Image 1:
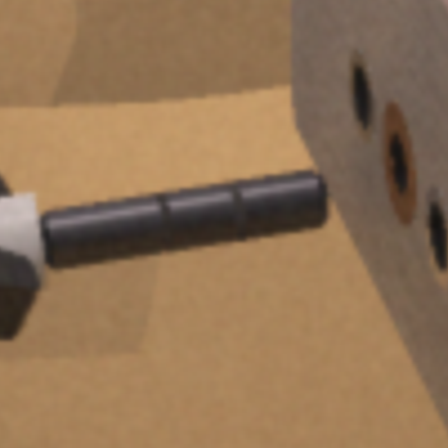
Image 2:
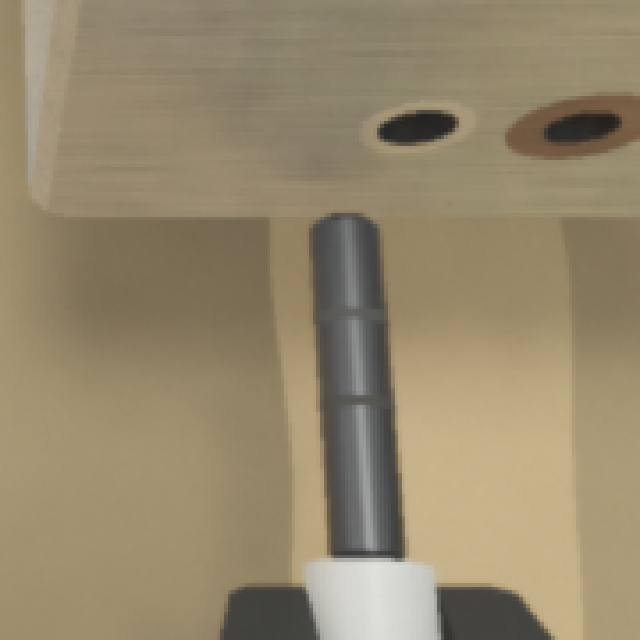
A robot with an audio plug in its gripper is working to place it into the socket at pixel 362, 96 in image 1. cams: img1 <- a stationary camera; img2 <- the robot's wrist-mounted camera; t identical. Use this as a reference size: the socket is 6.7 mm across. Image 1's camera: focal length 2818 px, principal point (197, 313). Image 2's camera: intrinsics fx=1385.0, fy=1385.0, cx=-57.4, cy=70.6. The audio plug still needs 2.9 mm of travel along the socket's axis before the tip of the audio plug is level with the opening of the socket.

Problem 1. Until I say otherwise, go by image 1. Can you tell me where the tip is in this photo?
(326, 197)
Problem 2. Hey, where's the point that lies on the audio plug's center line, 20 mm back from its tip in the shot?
(136, 227)
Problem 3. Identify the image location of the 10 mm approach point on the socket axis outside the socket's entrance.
(265, 108)
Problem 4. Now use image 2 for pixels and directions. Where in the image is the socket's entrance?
(417, 127)
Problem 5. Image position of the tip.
(343, 220)
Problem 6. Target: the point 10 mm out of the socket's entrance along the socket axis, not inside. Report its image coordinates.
(437, 238)
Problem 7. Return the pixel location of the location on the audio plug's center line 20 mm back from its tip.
(359, 443)
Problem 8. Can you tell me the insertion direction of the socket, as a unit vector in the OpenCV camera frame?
[0.00, -0.87, 0.49]
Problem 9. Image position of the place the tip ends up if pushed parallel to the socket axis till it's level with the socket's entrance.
(339, 192)
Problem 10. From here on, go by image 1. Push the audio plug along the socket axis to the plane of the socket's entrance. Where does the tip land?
(352, 193)
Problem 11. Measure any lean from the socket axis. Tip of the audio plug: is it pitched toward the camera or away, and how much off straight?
Toward, 4.7°
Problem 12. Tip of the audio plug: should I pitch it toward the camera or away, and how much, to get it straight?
Away, 4.7°
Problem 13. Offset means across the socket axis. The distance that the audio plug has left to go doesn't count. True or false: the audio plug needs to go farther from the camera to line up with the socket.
False
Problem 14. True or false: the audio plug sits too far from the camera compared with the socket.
True
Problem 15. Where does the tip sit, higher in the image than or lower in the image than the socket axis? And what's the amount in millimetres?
9.7 mm lower
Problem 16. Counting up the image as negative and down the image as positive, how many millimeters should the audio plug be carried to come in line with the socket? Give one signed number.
-9.7 mm
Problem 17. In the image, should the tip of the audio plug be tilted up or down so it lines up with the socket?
down
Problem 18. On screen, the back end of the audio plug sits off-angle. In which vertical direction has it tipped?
Down
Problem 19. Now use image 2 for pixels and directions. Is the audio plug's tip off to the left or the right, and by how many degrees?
The right, 4.3°
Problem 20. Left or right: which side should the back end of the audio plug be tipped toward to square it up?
Right
